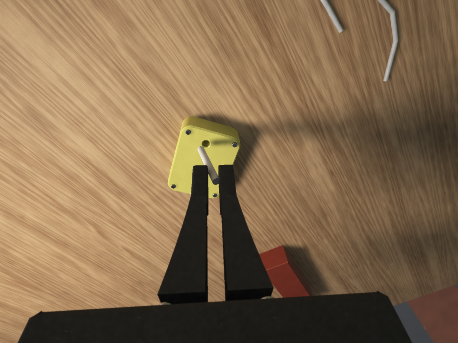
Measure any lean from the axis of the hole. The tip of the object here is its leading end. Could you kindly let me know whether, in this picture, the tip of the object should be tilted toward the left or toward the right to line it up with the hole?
The tip should be tilted toward the right.
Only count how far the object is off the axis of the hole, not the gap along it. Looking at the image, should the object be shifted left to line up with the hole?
No
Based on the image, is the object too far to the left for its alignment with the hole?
Yes
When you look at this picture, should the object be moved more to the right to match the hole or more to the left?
right
